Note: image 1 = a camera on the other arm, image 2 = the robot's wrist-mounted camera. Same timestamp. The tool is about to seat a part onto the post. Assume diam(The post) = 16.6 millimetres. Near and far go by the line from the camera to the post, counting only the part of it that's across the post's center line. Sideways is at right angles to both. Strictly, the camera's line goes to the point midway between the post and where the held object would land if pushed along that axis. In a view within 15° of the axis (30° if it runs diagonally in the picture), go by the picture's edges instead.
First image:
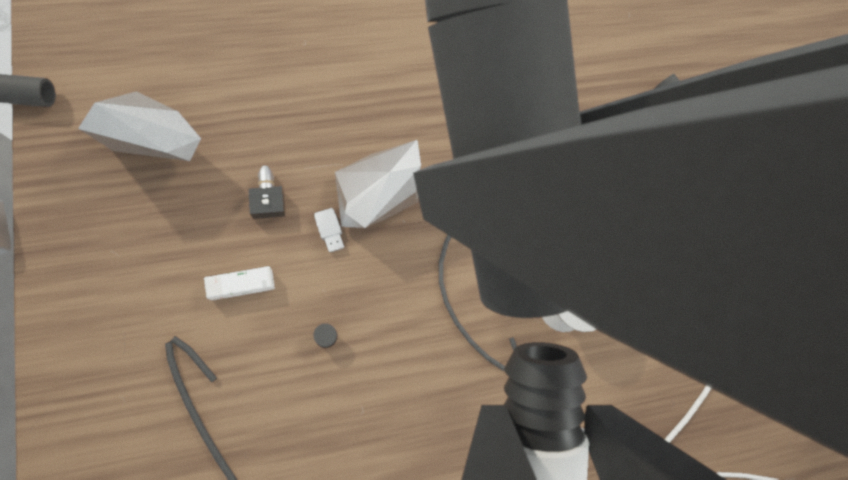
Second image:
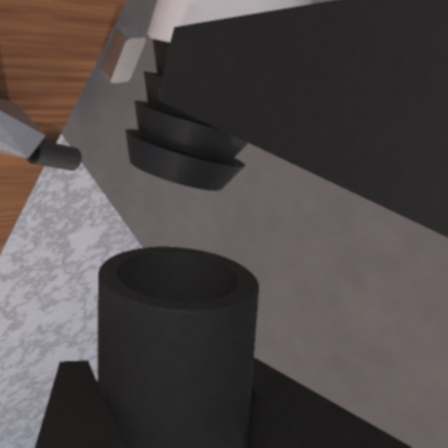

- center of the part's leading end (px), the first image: x=537, y=289
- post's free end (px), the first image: x=545, y=353
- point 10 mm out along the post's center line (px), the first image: x=547, y=305
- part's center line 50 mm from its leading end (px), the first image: x=495, y=13
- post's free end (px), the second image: x=174, y=174
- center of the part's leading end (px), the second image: x=176, y=274
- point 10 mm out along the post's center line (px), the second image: x=153, y=239
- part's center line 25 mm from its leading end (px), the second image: x=170, y=424
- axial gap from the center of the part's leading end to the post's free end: 14.2 mm
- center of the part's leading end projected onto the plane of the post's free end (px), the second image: x=207, y=182
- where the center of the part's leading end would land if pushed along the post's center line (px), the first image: x=534, y=359
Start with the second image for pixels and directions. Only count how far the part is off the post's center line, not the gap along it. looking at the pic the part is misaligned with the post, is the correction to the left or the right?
to the left
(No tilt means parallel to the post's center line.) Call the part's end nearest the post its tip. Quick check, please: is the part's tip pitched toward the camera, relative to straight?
Yes
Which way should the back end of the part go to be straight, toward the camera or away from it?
Toward the camera, by 6°.
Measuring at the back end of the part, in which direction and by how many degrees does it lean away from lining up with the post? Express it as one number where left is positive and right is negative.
-15°
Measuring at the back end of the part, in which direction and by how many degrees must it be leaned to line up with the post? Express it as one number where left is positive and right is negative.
+15°
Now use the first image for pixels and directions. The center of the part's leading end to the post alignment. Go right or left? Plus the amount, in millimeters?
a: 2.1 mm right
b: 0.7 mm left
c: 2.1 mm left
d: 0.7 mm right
a
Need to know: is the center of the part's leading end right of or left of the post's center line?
left
